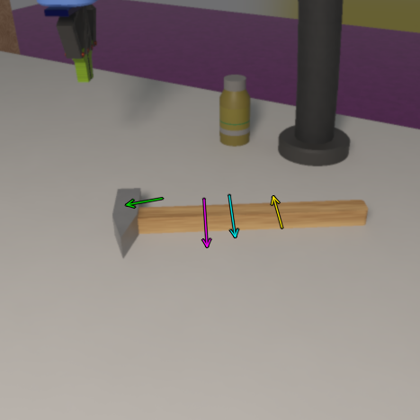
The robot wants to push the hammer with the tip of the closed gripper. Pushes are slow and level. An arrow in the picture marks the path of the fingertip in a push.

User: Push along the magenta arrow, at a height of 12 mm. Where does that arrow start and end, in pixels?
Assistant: From (204, 198) to (207, 246)

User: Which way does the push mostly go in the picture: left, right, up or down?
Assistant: down

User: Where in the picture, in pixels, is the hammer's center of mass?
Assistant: (144, 216)

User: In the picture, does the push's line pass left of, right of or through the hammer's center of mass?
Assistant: Right of it

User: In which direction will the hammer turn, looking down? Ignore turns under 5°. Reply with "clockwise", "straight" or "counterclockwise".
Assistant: clockwise
